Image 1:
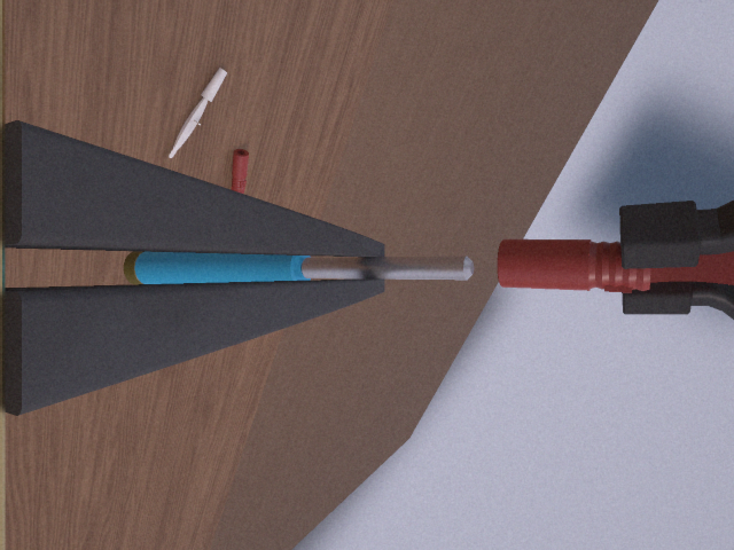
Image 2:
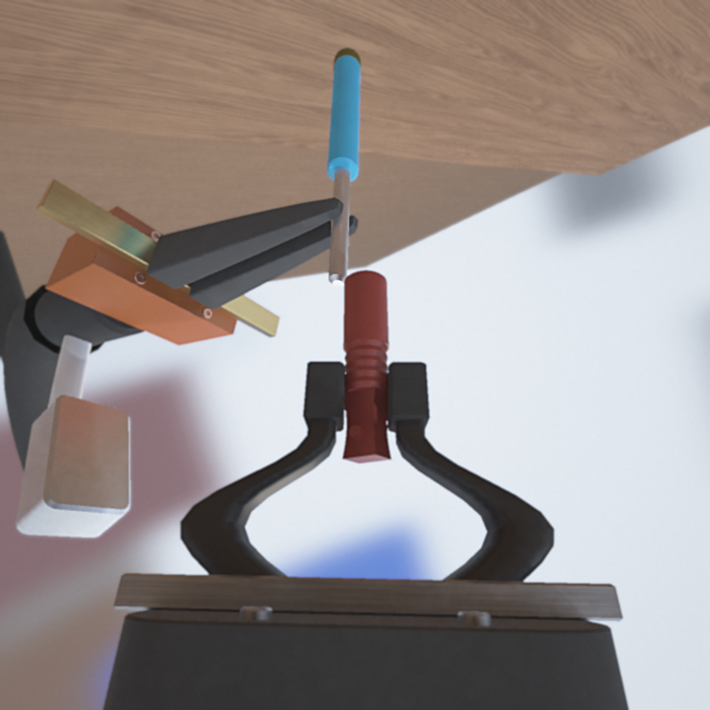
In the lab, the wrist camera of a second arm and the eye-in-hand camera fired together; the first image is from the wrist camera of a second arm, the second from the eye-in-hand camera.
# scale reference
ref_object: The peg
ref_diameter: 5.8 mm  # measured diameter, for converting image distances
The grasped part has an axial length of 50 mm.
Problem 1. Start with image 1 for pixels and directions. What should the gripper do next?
Move the grasped part 0.0012 m down in the image and 0.0112 m toward the camera. Then push it straight on.
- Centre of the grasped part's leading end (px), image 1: (502, 263)
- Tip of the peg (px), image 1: (472, 267)
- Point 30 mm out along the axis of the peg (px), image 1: (608, 267)
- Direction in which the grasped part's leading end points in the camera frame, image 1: [-0.90, -0.03, 0.43]
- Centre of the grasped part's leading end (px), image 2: (365, 282)
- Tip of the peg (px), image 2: (337, 283)
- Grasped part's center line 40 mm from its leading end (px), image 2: (366, 418)
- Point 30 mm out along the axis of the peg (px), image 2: (333, 373)
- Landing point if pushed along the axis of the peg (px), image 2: (365, 268)
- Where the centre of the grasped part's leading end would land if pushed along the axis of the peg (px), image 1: (483, 263)
